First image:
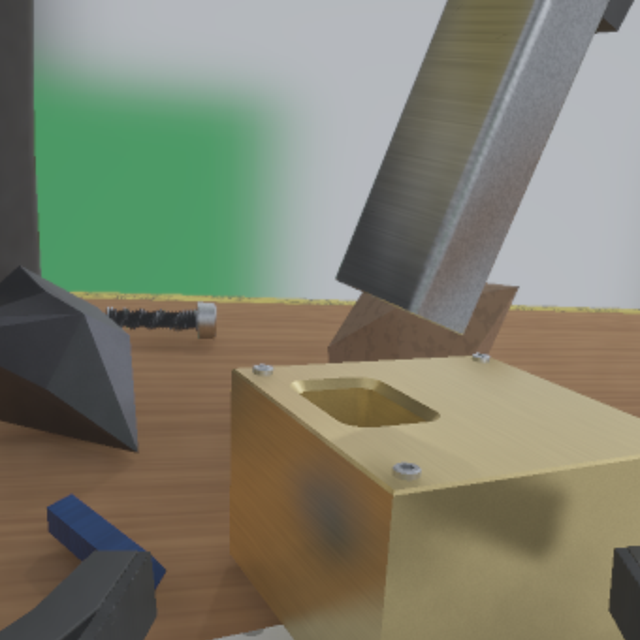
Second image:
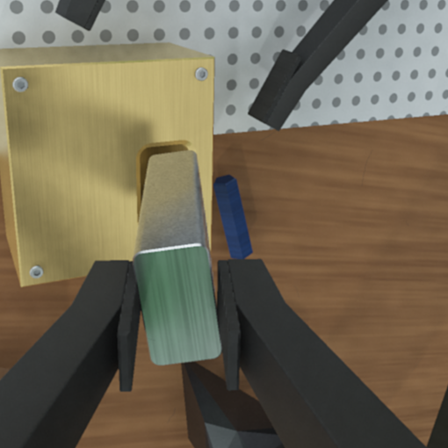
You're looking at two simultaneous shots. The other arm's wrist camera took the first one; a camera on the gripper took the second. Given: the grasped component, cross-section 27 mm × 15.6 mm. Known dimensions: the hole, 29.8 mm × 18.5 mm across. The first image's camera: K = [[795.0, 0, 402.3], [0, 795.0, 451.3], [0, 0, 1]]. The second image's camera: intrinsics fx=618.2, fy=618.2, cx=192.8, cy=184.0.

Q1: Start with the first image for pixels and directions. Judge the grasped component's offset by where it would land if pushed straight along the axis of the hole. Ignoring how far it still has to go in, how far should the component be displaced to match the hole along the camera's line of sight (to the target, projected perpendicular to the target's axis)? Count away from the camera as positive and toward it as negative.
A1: +3 mm
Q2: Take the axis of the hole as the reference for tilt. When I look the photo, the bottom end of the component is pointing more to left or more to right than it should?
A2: left
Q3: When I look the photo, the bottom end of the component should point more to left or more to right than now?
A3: right
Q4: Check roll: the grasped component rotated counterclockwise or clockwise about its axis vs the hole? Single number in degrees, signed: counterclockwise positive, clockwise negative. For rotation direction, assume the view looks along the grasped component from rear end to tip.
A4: 8
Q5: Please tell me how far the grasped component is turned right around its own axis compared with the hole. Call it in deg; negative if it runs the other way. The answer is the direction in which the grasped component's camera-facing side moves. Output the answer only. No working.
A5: 8
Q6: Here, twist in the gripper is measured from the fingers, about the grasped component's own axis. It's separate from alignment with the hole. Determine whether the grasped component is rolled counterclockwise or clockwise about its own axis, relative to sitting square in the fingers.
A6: counterclockwise
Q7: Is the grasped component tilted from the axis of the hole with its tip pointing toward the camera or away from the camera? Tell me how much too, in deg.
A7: 9 degrees toward
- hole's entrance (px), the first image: x=362, y=399
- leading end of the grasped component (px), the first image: x=397, y=307
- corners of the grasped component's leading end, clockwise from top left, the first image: x=330, y=278, x=385, y=301, x=467, y=337, x=410, y=313
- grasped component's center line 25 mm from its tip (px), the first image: x=448, y=184
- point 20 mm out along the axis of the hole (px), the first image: x=368, y=303
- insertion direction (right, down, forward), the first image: [-0.08, 0.94, 0.34]
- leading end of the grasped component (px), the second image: x=178, y=192
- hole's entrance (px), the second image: x=166, y=187
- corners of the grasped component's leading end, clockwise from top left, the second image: x=147, y=155, x=196, y=148, x=207, y=227, x=160, y=233
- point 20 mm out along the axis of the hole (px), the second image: x=187, y=206
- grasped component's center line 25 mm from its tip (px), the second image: x=178, y=219
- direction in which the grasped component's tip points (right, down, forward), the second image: [-0.02, -0.30, 0.95]
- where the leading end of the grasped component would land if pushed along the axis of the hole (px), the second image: x=157, y=173
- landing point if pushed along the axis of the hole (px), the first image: x=389, y=406
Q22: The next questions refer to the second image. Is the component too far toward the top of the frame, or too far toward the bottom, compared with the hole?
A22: Too far toward the top
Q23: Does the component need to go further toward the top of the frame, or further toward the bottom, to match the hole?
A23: Further toward the bottom
